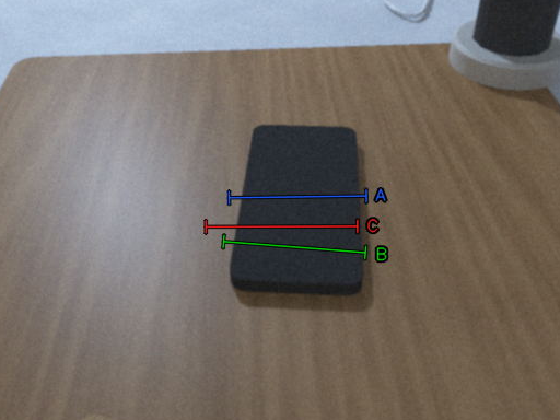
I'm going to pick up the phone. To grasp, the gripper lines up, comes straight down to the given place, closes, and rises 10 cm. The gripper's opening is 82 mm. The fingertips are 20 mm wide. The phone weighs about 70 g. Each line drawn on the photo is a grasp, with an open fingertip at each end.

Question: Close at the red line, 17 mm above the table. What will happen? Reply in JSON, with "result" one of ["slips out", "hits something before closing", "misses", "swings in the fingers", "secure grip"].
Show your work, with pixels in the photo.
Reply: Open fingertips: (205, 226) and (357, 226)
Way in: clear.
Between the pads: nothing. They close 8 mm short of it.
Answer: {"result": "misses"}
